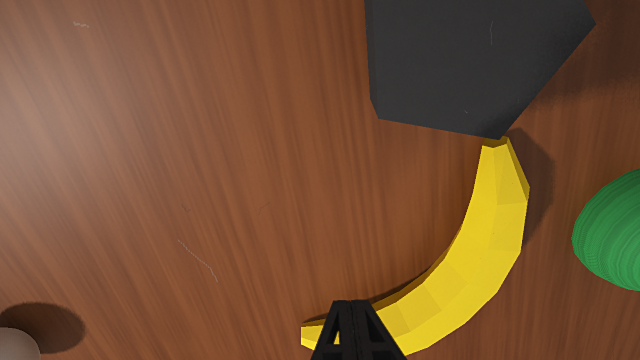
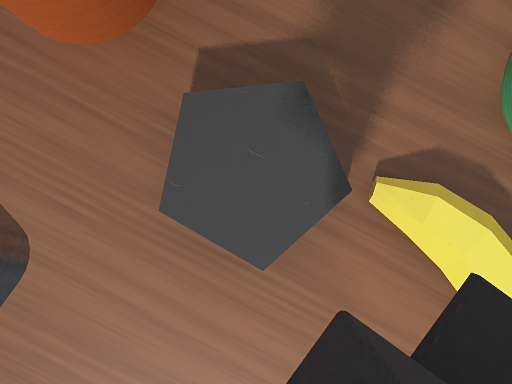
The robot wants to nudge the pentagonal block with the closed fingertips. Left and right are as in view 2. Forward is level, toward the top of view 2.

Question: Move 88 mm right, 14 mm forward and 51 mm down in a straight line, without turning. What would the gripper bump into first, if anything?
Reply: Nothing
